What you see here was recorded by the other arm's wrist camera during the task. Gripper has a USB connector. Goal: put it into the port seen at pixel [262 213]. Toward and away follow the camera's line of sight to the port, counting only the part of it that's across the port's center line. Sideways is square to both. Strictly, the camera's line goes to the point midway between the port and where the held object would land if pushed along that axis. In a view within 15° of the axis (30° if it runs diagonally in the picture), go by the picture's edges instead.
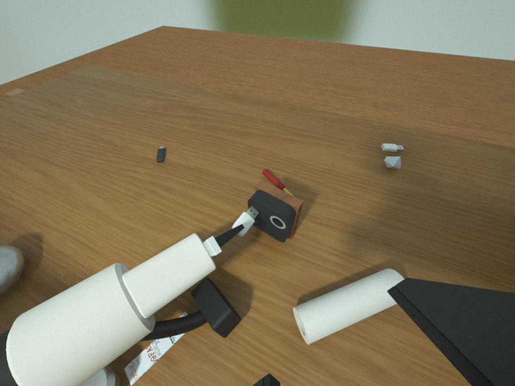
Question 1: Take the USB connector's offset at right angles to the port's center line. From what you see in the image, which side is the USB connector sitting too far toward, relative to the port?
The left

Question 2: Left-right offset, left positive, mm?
9.9 mm
